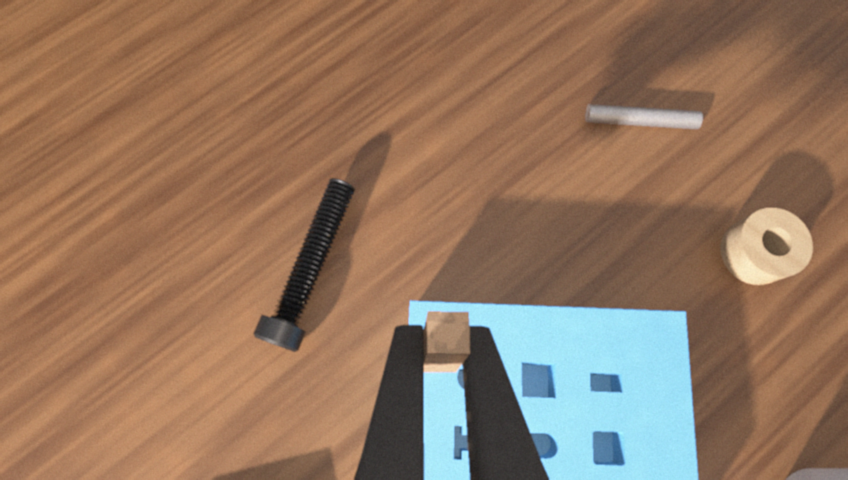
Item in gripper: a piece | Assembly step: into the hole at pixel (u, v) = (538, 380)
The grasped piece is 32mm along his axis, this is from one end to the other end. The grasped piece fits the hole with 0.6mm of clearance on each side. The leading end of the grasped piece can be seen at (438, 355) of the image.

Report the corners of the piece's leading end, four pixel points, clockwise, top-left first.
(421, 338), (455, 338), (455, 372), (421, 372)
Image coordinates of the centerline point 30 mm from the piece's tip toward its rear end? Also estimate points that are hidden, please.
(447, 334)
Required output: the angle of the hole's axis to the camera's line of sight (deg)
11.2°
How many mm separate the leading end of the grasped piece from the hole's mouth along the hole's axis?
Unclear from nearly end-on: about 18 to 38 mm. A look from the side would settle it.
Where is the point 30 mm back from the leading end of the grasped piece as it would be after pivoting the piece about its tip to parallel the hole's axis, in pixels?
(443, 344)
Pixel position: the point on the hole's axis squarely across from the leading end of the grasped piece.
(556, 376)
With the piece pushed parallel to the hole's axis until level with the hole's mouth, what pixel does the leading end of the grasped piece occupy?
(435, 361)
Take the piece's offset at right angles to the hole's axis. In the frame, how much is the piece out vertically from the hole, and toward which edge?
5.5 mm, toward the top edge
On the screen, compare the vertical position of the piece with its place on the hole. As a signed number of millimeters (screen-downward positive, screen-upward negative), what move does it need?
+5.5 mm
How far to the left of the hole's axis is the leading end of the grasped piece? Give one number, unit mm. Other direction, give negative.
30.3
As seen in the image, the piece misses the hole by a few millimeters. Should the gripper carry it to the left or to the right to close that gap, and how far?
To the right, 30.3 mm
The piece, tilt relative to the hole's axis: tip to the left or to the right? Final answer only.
Left
